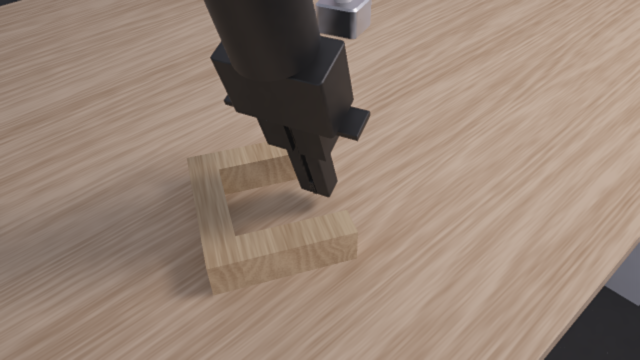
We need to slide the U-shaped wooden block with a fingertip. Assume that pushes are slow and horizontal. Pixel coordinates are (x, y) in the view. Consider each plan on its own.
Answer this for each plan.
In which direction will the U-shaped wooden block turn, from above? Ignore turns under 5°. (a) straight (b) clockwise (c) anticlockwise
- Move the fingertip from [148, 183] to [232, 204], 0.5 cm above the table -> b
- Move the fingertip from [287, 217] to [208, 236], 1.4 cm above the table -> b
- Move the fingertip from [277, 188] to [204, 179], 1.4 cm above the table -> c
